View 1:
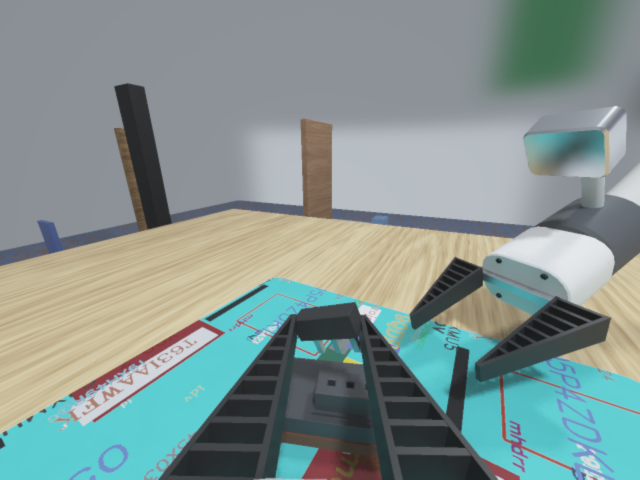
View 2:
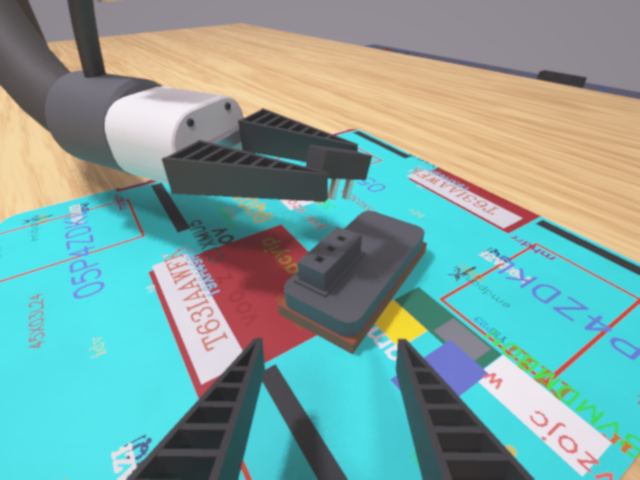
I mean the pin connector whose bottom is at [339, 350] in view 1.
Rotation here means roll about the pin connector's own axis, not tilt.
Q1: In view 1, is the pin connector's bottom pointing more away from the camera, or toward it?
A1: Away

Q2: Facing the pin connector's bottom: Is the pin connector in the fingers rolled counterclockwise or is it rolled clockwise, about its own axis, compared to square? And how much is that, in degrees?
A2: Counterclockwise, 23°

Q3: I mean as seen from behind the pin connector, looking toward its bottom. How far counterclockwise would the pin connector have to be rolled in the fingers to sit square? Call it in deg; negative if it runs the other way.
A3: 23
